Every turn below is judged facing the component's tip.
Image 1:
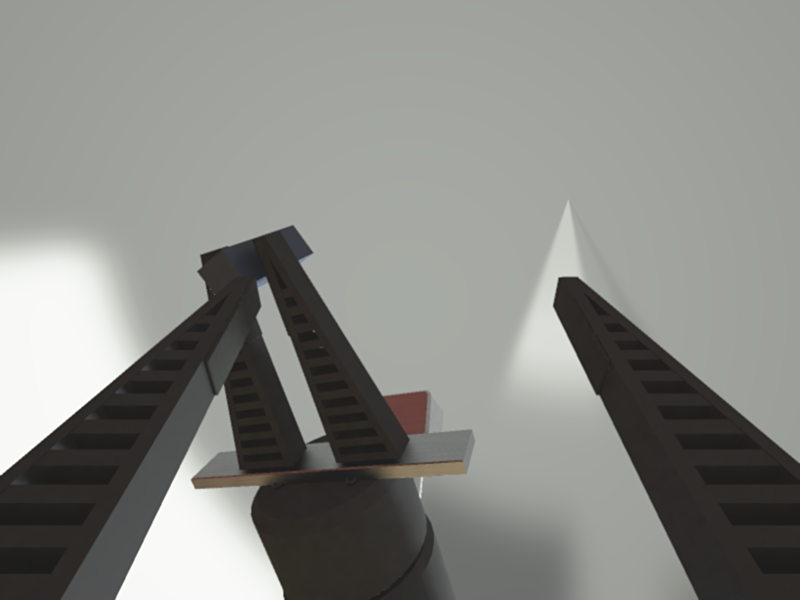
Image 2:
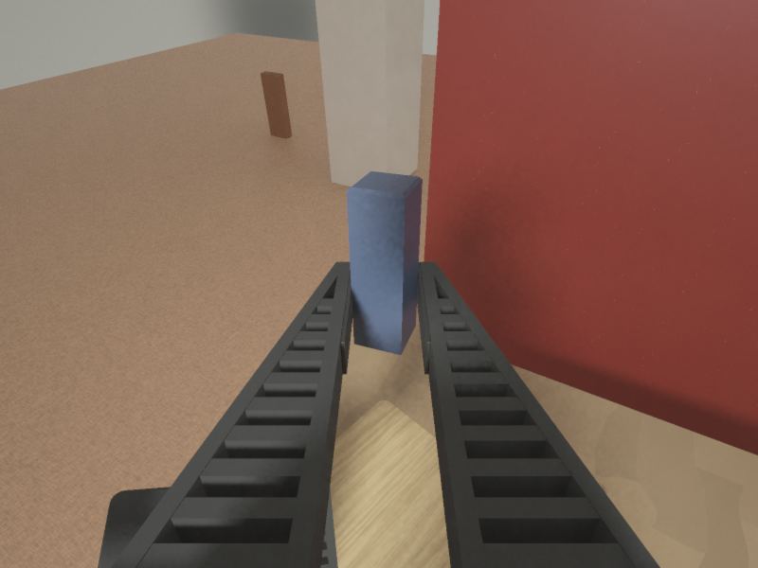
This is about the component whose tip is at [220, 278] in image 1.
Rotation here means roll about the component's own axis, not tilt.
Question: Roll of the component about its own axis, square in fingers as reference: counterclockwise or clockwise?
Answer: Counterclockwise
